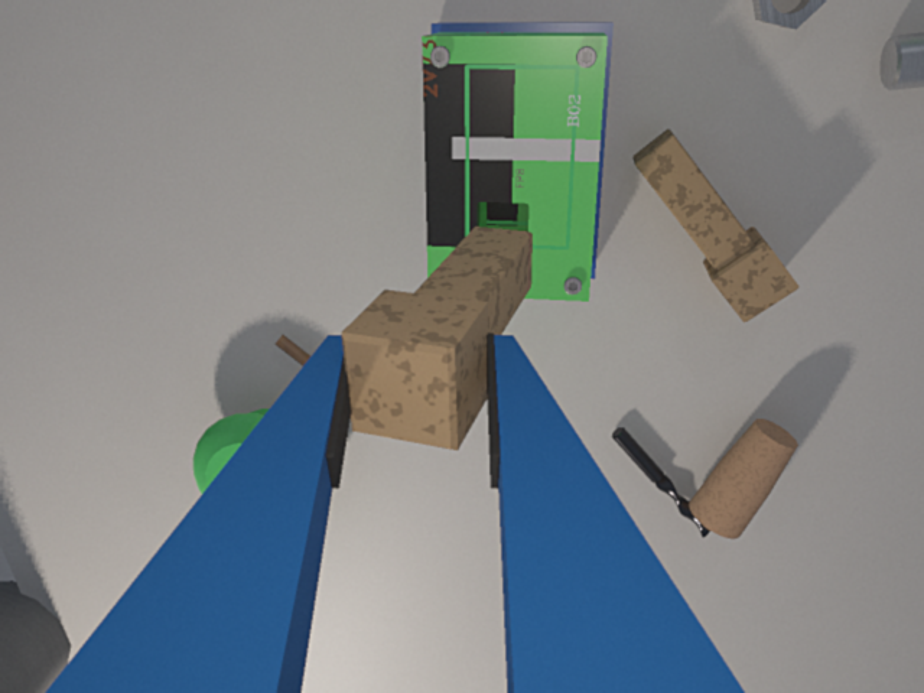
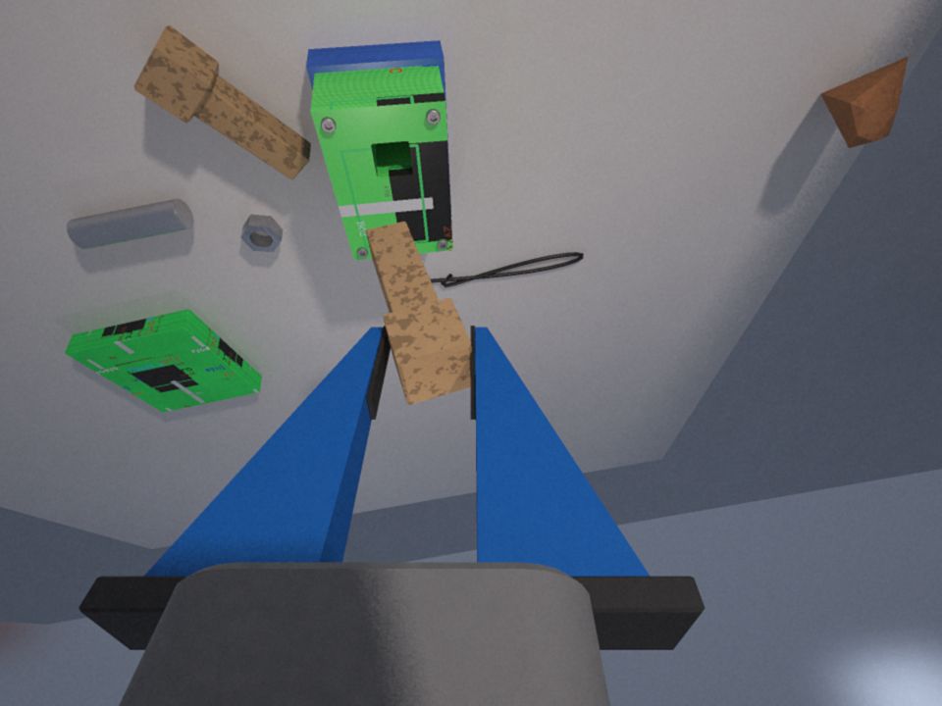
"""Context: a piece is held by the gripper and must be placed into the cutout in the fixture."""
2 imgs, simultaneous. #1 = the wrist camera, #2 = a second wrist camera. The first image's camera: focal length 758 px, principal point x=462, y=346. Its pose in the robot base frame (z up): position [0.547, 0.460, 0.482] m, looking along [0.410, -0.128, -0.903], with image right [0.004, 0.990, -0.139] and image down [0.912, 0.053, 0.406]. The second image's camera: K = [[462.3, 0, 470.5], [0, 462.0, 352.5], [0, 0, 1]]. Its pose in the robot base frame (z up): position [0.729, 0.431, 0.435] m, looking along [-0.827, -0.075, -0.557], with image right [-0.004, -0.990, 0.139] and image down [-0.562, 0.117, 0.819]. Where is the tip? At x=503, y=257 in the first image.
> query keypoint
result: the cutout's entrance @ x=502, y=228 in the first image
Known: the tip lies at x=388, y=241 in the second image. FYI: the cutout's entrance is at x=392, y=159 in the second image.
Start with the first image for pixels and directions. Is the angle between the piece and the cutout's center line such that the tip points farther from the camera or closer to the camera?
Closer
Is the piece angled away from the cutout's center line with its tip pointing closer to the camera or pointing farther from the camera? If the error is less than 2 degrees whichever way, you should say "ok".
Closer
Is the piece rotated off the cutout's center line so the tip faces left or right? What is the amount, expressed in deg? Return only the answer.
Right, 9.1 degrees
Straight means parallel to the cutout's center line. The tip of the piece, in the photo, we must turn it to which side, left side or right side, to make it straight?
left
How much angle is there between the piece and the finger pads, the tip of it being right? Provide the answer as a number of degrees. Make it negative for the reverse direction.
+18.8
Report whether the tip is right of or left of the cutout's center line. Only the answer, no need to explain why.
Right
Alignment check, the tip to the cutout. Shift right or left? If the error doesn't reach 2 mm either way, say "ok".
Left
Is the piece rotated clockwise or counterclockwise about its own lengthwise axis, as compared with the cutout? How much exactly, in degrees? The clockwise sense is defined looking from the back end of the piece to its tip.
0.0 degrees
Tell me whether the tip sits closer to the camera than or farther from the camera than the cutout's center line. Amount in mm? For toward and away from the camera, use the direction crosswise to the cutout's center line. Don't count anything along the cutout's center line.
Closer, 5.9 mm
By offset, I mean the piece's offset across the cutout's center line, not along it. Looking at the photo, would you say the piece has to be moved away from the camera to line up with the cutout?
Yes
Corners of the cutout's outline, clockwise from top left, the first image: x=477, y=201, x=529, y=203, x=527, y=253, x=477, y=251
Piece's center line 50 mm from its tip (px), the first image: x=434, y=347
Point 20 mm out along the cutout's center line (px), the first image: x=496, y=246
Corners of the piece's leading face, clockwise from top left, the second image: x=366, y=230, x=404, y=221, x=409, y=252, x=373, y=260
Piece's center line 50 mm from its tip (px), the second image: x=422, y=332
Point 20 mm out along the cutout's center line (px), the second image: x=394, y=188
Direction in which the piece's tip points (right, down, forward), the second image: [-0.32, -0.73, 0.60]
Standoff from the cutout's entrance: 45.9 mm
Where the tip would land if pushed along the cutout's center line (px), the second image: x=384, y=170
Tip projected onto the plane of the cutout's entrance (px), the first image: x=516, y=213
